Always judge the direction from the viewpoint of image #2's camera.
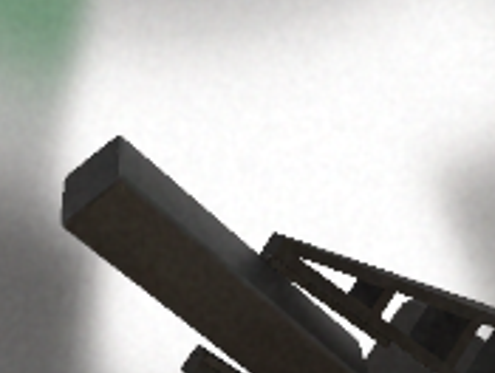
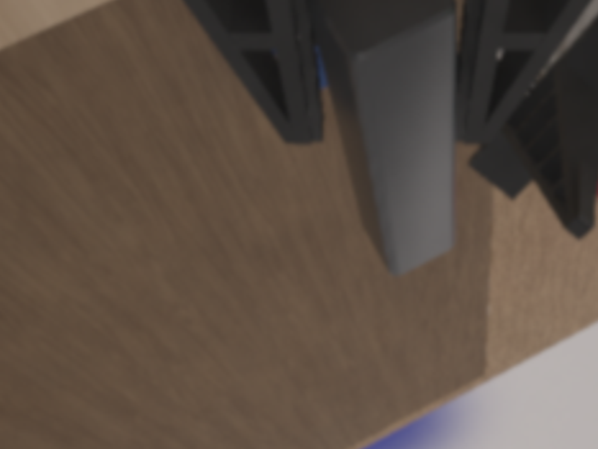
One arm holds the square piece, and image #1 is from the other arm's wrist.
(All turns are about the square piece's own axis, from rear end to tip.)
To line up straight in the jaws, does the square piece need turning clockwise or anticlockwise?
Clockwise
